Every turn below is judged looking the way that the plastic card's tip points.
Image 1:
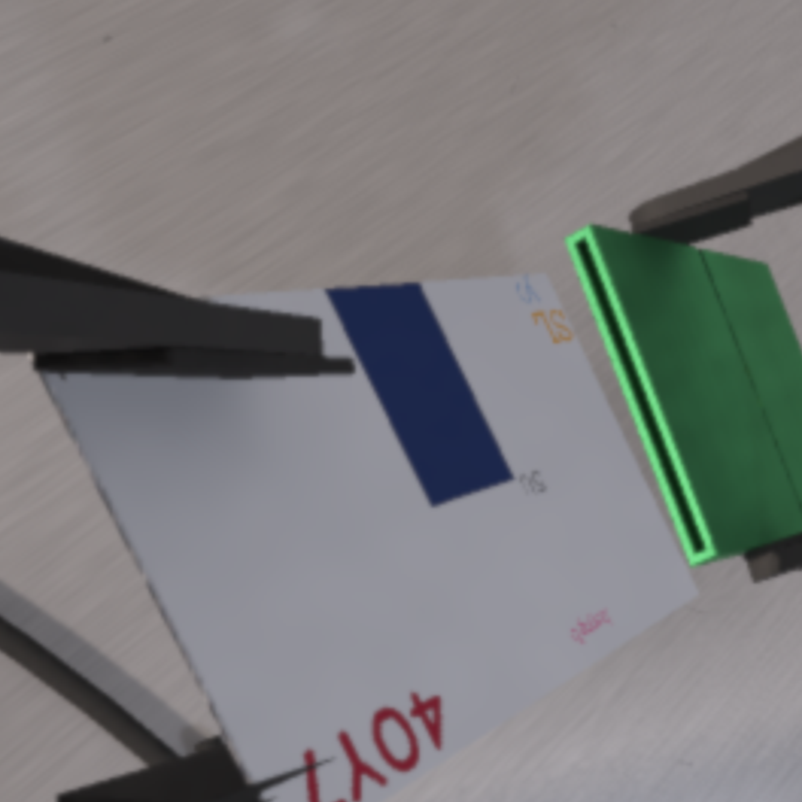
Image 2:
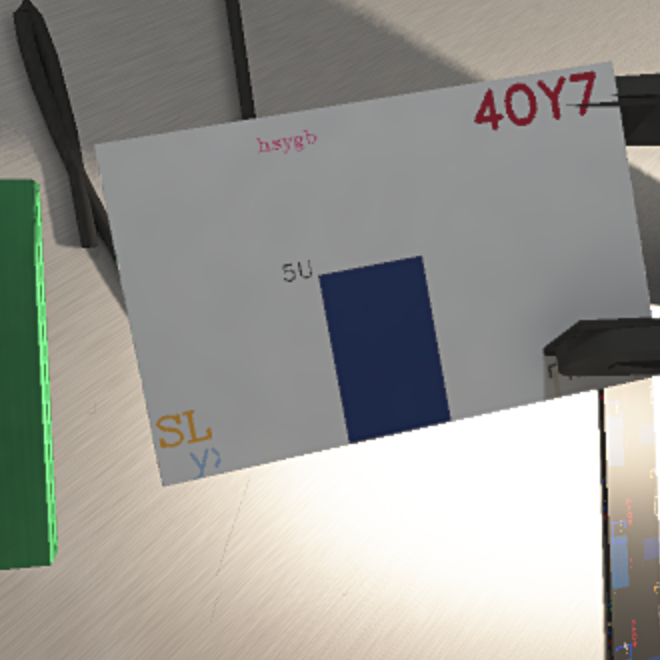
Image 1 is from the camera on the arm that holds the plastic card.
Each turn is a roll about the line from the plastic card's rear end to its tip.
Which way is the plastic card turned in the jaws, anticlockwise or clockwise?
anticlockwise
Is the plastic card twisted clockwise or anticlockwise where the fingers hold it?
anticlockwise
